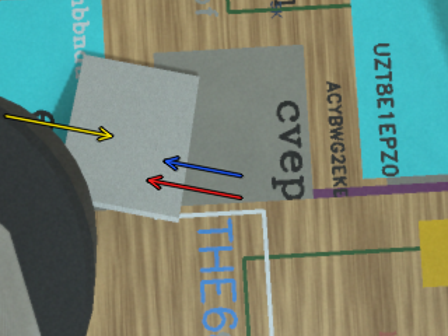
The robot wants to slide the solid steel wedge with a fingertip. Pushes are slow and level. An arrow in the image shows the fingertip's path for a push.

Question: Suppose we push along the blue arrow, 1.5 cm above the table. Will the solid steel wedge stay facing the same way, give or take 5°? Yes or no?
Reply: Yes
